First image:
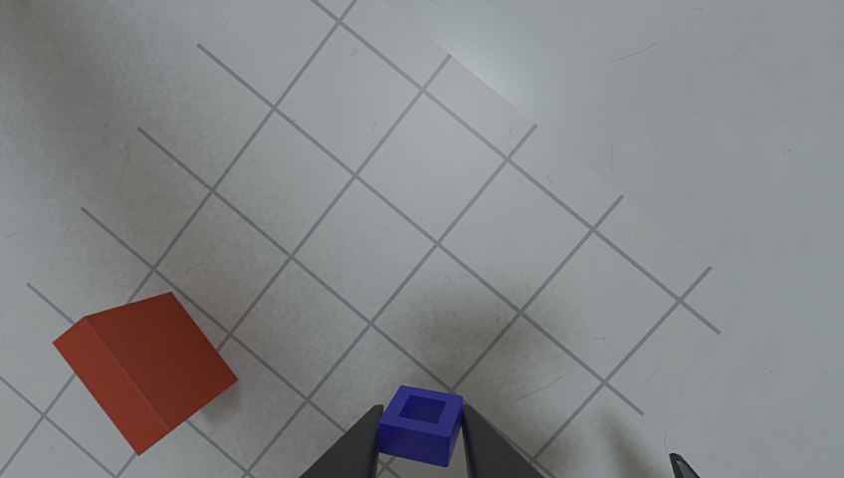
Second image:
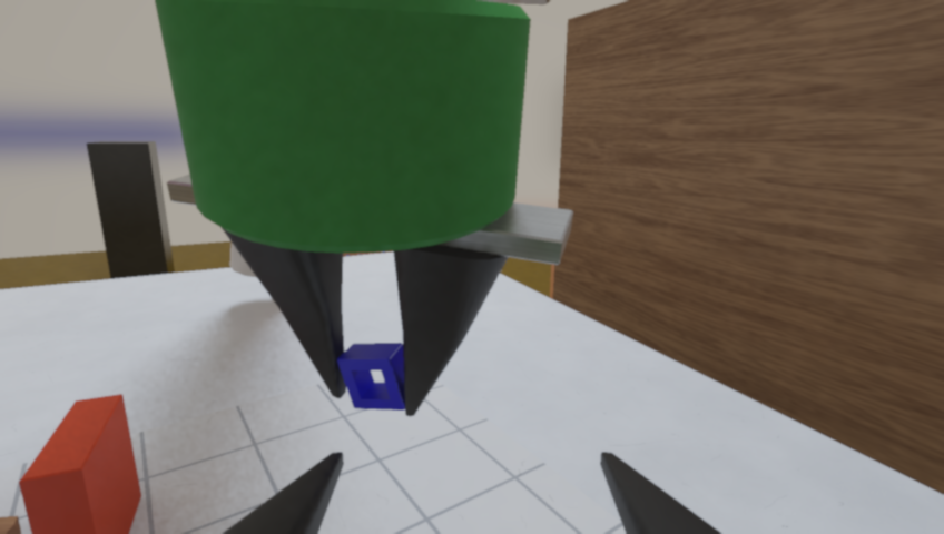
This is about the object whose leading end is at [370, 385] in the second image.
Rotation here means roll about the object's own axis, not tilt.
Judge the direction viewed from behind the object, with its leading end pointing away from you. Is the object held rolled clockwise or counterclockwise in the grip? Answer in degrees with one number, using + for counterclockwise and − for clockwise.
-16
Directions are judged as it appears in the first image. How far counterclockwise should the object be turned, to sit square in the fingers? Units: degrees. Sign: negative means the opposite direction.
16
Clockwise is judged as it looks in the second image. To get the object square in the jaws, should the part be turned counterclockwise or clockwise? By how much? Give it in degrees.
Clockwise, 16 degrees
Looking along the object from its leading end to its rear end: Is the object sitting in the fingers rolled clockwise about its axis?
No
